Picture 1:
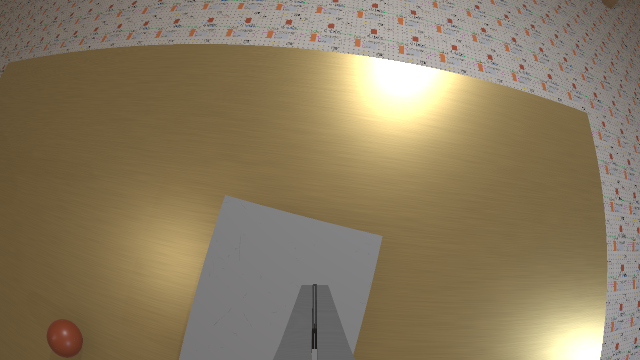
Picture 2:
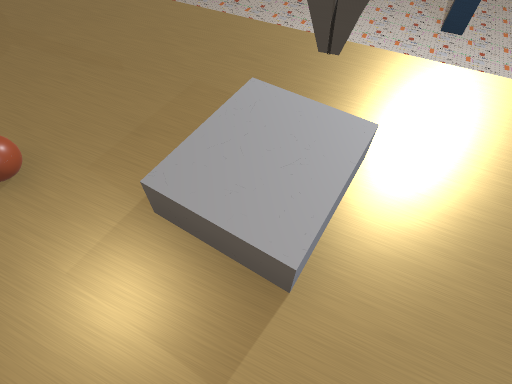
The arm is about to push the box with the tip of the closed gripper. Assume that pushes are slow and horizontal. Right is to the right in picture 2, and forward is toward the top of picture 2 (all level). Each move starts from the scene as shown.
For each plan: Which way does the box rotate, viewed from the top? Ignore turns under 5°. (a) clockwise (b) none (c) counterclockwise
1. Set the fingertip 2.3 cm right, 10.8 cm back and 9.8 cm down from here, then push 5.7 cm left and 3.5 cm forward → a
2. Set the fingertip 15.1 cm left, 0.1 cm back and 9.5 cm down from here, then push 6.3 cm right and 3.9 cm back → c
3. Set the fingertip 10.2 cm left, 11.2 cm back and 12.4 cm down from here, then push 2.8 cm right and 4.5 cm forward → b
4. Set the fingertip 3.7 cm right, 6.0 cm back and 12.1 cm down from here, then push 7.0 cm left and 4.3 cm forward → b
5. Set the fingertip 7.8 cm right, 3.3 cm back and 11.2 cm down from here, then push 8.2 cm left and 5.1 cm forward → c
